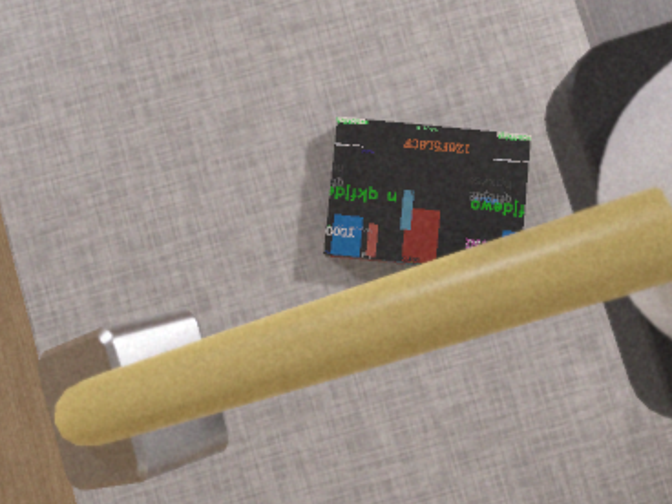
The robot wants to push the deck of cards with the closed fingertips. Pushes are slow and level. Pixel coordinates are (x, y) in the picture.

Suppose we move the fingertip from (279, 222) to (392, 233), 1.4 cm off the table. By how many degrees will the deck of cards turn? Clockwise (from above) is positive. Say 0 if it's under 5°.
-23

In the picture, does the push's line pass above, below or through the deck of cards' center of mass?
Below it

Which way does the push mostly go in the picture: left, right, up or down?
right
